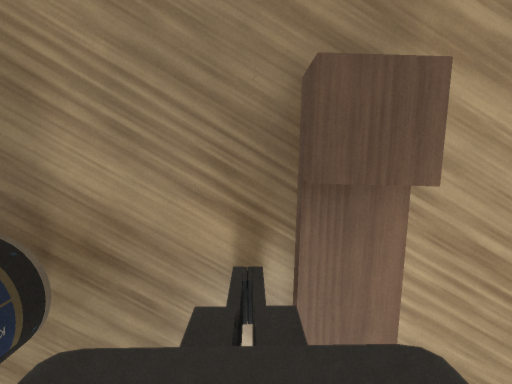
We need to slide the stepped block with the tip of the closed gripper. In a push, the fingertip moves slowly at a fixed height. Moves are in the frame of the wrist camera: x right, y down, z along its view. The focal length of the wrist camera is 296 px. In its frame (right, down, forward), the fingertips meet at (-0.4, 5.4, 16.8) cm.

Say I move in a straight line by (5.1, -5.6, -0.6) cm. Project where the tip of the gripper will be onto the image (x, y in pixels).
(342, 187)

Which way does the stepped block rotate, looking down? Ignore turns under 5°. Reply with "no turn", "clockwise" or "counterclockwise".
no turn
